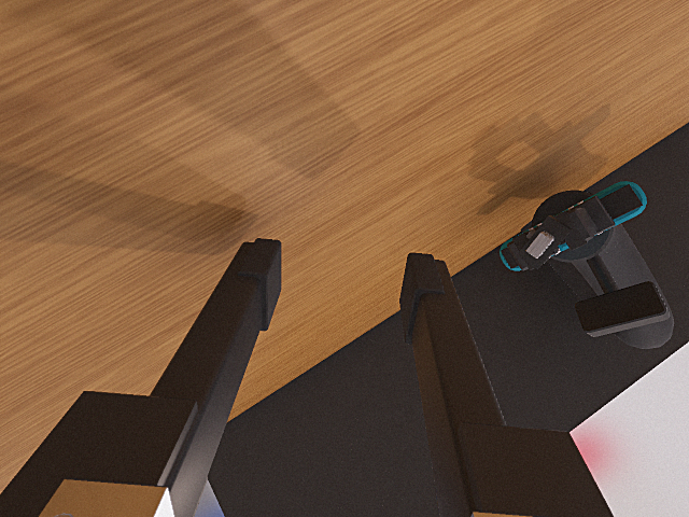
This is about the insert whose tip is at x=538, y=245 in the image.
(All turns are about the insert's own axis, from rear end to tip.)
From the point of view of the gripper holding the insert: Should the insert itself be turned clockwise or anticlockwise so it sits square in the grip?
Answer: Anticlockwise
